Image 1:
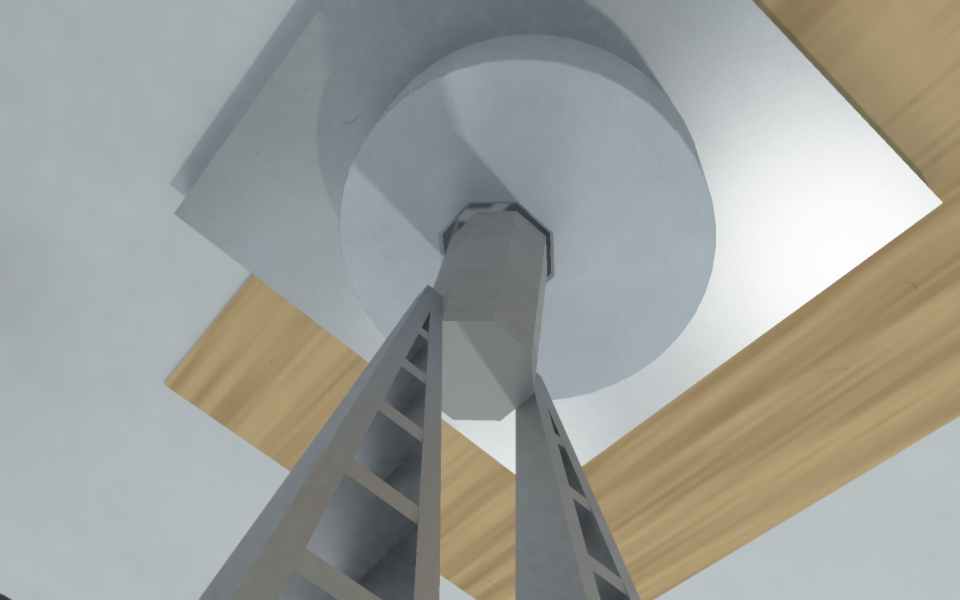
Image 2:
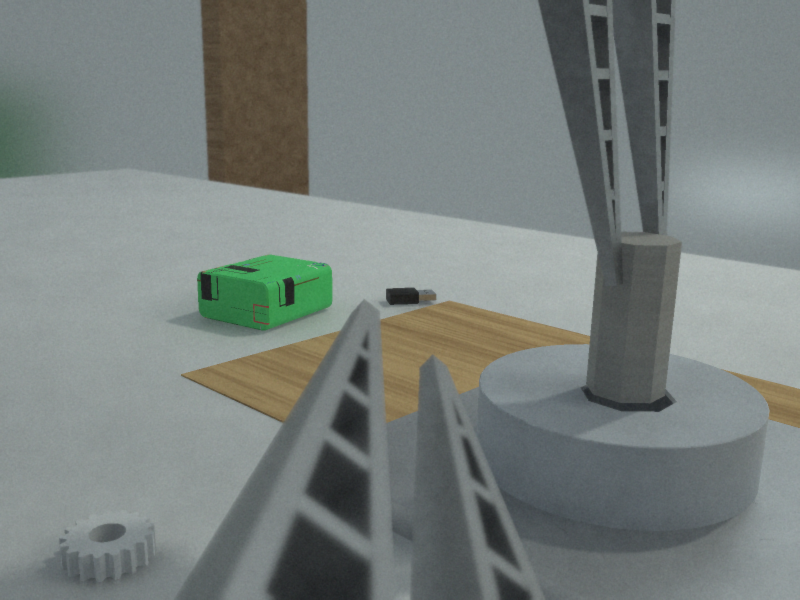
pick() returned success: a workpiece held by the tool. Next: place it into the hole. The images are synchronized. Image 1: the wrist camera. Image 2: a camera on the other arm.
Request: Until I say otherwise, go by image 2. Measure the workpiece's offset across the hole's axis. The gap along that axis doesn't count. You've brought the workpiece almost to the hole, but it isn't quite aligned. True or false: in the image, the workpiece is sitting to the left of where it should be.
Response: True

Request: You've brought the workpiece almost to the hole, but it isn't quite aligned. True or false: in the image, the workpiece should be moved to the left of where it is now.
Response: False

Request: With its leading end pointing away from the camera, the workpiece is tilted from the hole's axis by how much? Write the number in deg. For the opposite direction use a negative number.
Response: -1

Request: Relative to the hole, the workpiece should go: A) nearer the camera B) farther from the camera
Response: A

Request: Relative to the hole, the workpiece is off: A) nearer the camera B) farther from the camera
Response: B
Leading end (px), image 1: [499, 254]
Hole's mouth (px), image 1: [496, 255]
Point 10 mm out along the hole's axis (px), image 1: [492, 272]
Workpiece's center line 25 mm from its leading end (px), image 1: [488, 302]
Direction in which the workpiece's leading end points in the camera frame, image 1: [0.13, -0.50, 0.86]
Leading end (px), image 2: [624, 389]
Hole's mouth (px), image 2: [627, 394]
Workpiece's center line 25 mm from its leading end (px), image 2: [631, 320]
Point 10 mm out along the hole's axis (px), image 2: [630, 367]
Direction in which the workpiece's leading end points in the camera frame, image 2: [-0.02, 0.97, 0.25]
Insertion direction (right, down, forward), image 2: [-0.02, 0.97, 0.26]
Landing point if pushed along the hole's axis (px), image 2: [624, 393]
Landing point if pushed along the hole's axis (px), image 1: [500, 252]

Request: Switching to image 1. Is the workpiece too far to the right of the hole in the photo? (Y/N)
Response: Y

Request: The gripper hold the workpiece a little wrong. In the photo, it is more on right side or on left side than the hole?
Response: Right side
